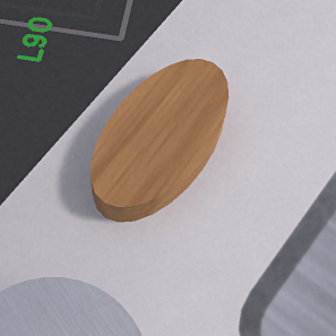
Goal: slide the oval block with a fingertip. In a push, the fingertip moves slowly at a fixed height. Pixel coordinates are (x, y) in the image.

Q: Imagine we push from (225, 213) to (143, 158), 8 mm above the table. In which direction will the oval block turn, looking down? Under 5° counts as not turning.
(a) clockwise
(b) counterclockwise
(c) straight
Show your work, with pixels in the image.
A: In the image, it goes mostly left.
The center of mass is at (161, 136).
The push's line passes below the center of mass.
Pushing left, below the center of mass, turns it clockwise.
Answer: a
